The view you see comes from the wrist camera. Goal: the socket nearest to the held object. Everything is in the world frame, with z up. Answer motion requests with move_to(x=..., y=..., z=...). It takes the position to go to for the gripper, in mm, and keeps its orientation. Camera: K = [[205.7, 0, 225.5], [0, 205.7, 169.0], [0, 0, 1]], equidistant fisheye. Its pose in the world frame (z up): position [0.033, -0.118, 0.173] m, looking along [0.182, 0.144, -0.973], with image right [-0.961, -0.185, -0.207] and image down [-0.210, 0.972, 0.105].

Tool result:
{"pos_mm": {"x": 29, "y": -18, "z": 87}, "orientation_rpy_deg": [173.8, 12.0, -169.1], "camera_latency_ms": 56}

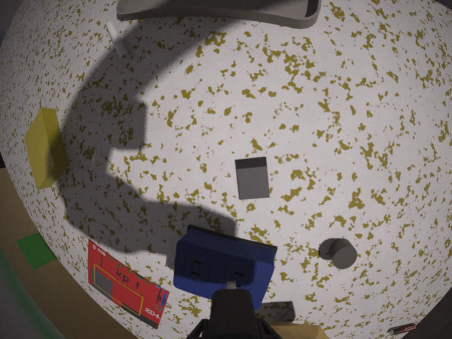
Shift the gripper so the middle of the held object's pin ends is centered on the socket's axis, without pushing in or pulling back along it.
move_to(x=26, y=-15, z=87)
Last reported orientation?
[173.8, 12.0, -169.1]
